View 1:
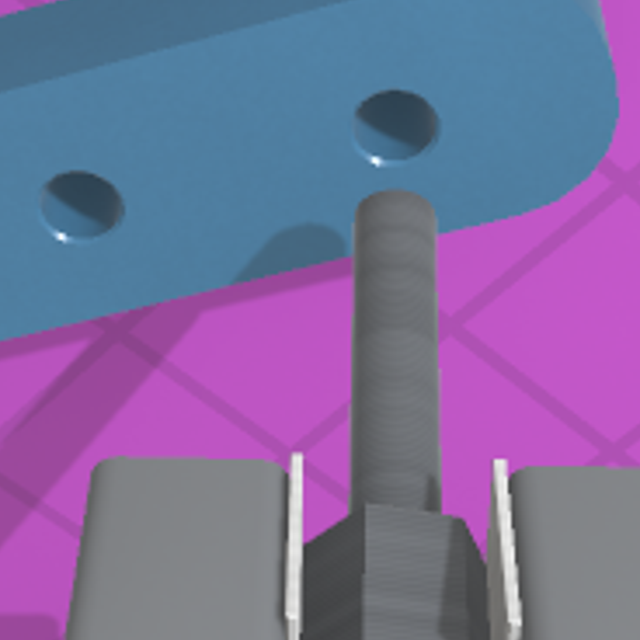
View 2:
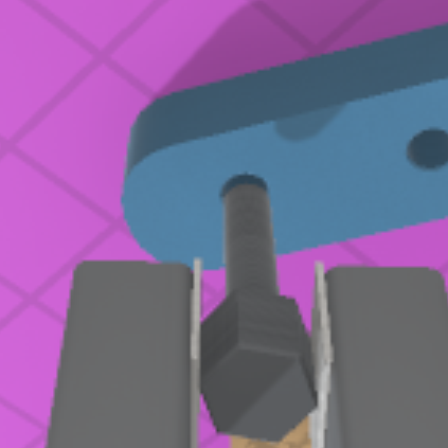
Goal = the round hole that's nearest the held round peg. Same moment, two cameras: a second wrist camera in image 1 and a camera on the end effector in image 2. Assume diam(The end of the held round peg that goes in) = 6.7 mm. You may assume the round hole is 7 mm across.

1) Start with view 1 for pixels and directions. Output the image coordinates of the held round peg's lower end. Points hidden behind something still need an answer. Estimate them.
(394, 210)
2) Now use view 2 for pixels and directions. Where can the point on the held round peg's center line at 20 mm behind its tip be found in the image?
(251, 273)
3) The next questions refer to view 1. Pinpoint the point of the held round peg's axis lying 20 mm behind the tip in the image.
(395, 401)
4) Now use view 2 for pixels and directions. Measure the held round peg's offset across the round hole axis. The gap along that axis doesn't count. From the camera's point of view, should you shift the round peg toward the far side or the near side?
The far side
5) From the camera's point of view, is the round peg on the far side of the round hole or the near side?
The near side
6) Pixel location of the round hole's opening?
(245, 194)
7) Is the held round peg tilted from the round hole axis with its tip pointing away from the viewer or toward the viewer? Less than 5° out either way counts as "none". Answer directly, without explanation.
away
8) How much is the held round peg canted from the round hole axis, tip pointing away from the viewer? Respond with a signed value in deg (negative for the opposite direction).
+11
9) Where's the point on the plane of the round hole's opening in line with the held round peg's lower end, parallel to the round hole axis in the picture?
(246, 173)
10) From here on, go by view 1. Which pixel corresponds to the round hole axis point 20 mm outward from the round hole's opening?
(399, 268)
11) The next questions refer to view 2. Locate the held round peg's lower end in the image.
(246, 202)
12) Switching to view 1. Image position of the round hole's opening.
(394, 128)
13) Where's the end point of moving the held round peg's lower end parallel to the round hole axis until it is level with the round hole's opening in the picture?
(393, 166)
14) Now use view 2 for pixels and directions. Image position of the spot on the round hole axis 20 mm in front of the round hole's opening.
(247, 285)
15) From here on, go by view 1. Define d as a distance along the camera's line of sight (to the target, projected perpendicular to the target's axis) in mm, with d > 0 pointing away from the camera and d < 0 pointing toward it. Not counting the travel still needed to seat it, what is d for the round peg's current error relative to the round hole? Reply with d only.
4
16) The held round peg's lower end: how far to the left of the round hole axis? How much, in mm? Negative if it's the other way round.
0
